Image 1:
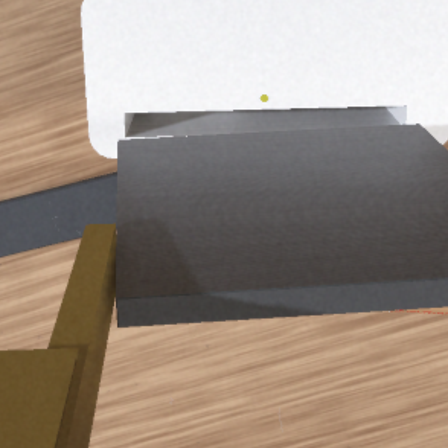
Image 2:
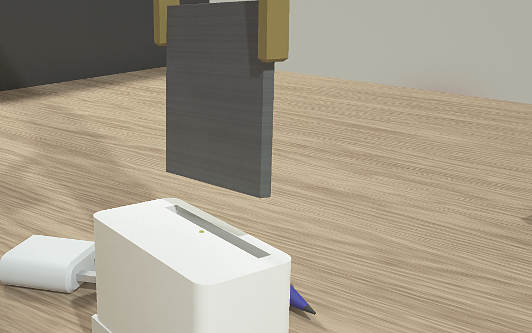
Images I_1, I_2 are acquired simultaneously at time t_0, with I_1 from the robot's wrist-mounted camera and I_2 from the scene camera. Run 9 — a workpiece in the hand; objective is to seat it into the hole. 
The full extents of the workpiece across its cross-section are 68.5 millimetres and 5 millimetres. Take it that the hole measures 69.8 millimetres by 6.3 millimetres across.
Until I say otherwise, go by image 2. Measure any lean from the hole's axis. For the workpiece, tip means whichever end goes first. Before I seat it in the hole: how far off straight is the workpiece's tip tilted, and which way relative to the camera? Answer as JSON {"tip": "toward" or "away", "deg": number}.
{"tip": "toward", "deg": 7}
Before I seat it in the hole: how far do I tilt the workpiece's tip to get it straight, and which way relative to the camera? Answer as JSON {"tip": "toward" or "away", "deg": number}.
{"tip": "away", "deg": 7}
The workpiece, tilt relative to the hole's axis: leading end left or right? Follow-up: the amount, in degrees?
1° left
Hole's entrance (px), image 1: (264, 121)
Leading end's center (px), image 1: (269, 141)
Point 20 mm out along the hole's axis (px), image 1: (269, 142)
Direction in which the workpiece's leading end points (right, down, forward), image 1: [-0.06, -0.34, 0.94]
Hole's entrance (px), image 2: (213, 229)
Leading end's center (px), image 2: (213, 183)
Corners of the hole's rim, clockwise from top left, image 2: (164, 207), (176, 204), (271, 254), (258, 258)
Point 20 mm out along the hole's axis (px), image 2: (213, 183)
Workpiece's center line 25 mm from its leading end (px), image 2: (214, 122)
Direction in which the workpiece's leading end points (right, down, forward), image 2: [-0.03, 0.99, 0.15]
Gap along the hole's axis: 19.8 mm
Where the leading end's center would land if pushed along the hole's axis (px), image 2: (213, 229)
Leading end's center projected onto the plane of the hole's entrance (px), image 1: (264, 121)
